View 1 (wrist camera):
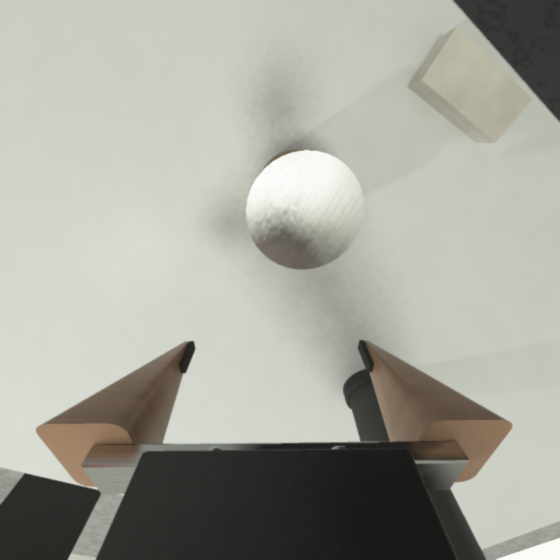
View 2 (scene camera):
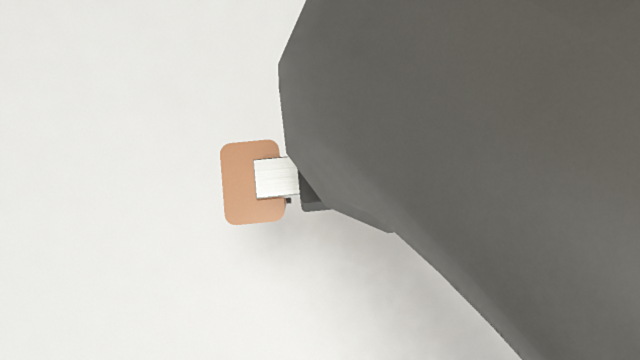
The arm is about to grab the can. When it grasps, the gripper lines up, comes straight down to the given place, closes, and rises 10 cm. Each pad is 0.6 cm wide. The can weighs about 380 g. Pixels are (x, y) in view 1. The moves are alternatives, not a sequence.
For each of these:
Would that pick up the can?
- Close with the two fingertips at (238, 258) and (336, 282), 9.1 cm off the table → No.
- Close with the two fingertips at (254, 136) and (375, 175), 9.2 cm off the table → No.
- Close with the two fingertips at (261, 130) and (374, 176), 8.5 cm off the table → No.
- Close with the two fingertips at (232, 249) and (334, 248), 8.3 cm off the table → No.
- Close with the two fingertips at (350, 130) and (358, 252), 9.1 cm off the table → No.
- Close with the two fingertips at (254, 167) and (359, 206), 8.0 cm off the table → Yes.
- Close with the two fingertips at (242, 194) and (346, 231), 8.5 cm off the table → Yes.
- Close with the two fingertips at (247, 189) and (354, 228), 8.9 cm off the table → Yes.
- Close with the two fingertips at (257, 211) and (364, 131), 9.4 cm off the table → No.
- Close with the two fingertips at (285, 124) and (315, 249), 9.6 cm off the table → No.
